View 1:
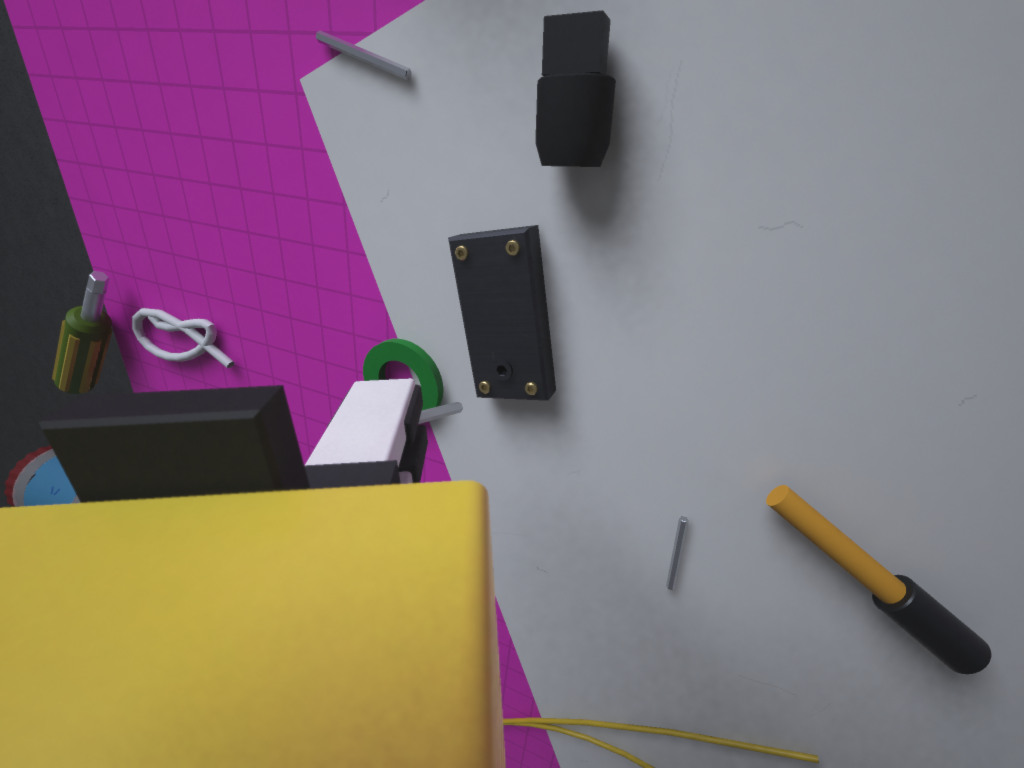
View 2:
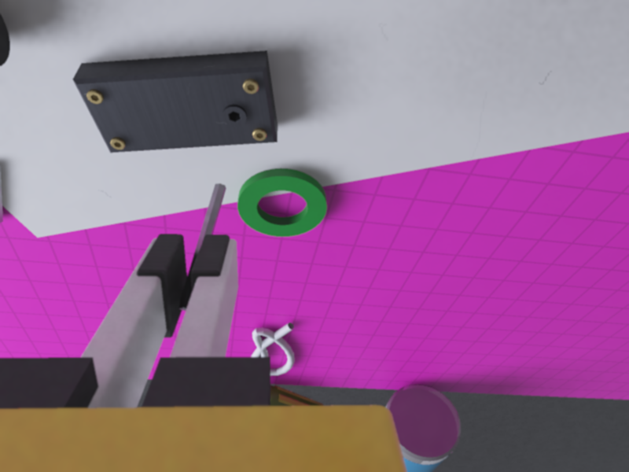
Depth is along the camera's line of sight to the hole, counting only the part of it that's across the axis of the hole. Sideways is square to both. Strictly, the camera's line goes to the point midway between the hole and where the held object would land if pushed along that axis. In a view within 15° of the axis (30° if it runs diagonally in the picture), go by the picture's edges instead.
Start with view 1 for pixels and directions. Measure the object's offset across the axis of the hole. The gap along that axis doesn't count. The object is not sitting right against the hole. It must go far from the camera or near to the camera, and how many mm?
Far from the camera, by 1 mm.
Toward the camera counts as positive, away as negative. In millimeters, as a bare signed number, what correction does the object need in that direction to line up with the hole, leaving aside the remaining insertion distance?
-1
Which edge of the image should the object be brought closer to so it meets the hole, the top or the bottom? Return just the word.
bottom
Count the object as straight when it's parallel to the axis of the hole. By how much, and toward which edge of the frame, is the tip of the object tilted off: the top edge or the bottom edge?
21° toward the bottom edge
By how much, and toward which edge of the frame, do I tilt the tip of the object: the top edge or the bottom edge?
21° toward the top edge
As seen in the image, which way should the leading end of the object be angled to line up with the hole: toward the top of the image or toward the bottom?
top
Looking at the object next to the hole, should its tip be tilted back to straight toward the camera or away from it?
Its tip should be tilted back away from the camera.
